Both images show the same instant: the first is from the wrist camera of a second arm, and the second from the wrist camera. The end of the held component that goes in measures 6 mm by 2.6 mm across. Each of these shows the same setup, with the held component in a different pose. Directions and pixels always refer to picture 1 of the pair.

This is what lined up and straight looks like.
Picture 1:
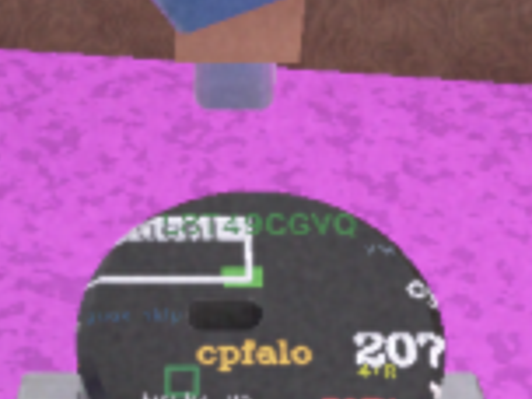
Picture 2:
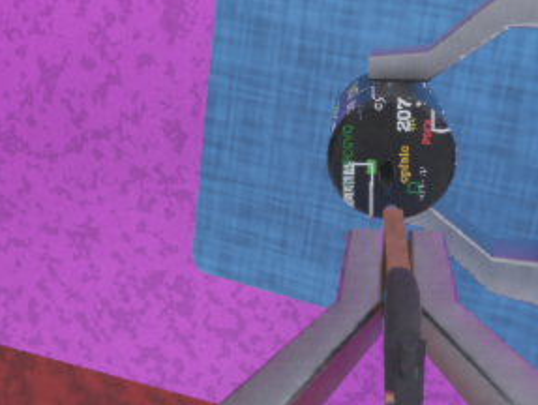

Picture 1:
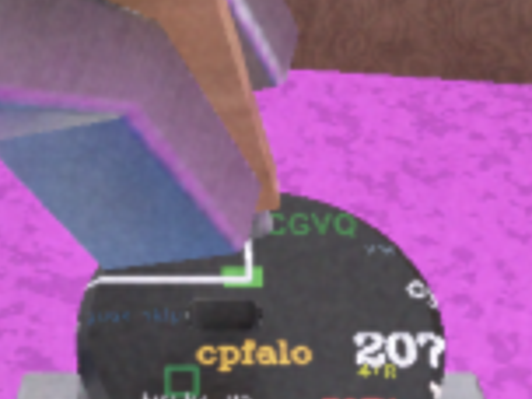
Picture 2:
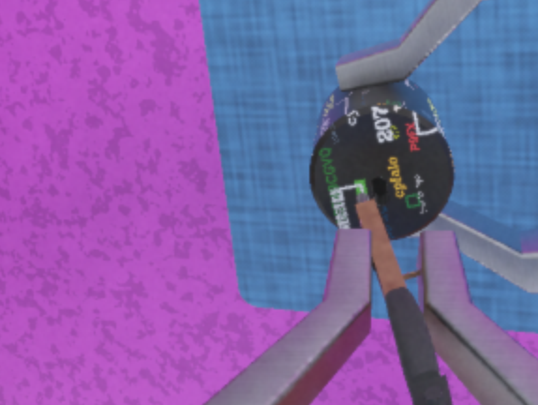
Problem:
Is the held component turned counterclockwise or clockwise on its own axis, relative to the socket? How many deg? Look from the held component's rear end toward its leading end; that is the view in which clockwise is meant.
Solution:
counterclockwise, 1 degree
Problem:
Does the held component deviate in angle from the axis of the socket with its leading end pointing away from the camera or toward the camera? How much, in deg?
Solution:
away, 9 degrees
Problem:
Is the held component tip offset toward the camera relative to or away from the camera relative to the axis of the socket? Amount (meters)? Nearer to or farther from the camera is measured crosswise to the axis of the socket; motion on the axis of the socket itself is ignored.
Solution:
away, 0.004 m
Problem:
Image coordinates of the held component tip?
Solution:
[239, 228]
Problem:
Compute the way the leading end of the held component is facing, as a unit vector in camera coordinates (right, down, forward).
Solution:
[0.21, 0.51, 0.83]
